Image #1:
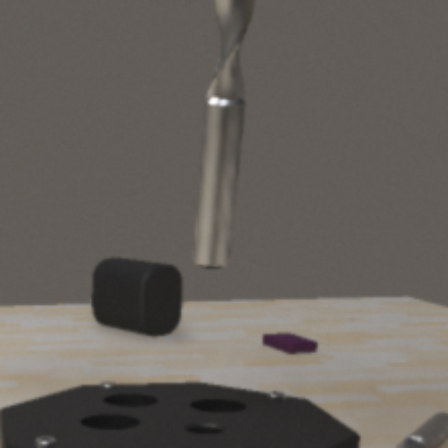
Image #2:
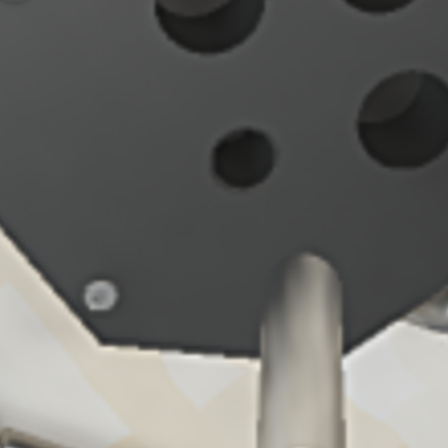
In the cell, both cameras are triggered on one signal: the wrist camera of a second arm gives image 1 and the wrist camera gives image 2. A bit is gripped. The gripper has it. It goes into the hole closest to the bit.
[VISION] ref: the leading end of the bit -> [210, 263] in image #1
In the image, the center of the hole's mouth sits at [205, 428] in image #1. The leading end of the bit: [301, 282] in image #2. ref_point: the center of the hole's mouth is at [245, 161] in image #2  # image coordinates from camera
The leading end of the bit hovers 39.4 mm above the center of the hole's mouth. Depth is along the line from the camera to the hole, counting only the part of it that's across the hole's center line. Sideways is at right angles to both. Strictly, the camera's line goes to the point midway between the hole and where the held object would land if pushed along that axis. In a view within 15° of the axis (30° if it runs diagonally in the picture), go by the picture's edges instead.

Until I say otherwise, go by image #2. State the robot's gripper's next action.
Tilt the bit's rear end 13° to the right and 2° toward the viewer, pivoting on its leading end. Move the bit 0.6 mm to the left and 0.6 mm away from the viewer. Then guide it straight in.
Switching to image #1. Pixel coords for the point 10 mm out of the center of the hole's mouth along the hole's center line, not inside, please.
[207, 388]
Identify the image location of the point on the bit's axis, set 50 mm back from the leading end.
[232, 21]
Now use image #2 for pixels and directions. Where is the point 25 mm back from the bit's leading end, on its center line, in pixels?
[301, 420]
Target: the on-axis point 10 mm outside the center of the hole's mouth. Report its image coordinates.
[256, 189]
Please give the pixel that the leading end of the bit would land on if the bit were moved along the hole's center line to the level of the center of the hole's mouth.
[247, 156]
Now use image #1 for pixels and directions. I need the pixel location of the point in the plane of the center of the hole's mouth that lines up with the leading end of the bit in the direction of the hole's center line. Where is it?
[202, 427]
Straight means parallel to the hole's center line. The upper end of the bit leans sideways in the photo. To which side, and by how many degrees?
Right, 2°
